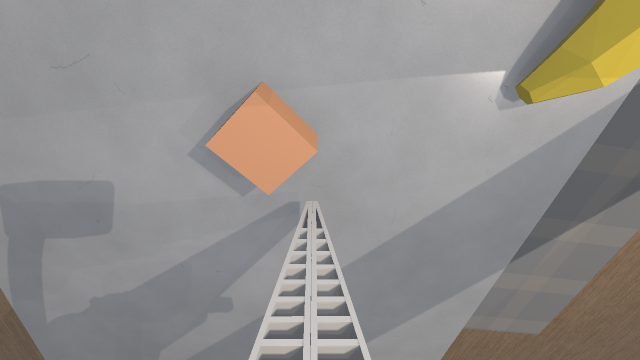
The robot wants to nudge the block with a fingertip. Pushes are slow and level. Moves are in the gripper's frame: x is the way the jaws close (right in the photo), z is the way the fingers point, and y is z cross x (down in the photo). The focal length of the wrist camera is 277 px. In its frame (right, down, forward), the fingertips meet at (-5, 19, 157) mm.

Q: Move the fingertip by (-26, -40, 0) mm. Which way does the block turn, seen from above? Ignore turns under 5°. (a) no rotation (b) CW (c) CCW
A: b

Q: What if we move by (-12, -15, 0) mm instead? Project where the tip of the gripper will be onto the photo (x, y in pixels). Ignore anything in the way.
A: (290, 189)

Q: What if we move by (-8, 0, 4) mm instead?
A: (298, 208)

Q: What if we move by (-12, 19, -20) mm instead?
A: (288, 262)
